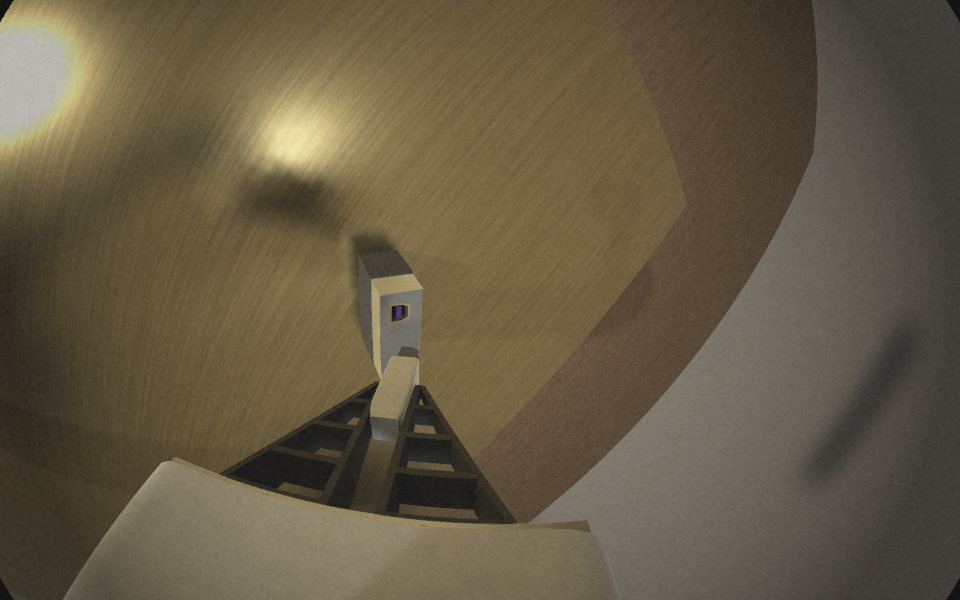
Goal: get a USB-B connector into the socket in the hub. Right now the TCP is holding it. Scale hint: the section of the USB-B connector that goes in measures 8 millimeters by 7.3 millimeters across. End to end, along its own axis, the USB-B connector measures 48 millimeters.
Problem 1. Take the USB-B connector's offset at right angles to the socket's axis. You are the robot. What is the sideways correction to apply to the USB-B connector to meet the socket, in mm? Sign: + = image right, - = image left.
+5 mm
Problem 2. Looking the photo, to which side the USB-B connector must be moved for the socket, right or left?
Right
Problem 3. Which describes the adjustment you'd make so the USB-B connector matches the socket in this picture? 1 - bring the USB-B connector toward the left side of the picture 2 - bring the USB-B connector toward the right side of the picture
2
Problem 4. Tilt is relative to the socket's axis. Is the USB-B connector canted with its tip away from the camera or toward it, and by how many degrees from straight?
Tip away from the camera, 26°
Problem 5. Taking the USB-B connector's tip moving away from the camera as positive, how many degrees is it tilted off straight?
26°
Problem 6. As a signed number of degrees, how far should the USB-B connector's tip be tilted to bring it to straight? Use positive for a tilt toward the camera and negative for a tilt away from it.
+26°
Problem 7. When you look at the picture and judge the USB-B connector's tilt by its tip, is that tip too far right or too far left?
The tip is too far right.
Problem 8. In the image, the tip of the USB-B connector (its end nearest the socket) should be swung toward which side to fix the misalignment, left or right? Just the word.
left
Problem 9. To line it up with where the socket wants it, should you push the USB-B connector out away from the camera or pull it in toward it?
Pull in
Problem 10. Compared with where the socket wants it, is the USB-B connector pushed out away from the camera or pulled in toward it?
Pushed out
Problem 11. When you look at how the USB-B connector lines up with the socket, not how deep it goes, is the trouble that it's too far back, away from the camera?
Yes
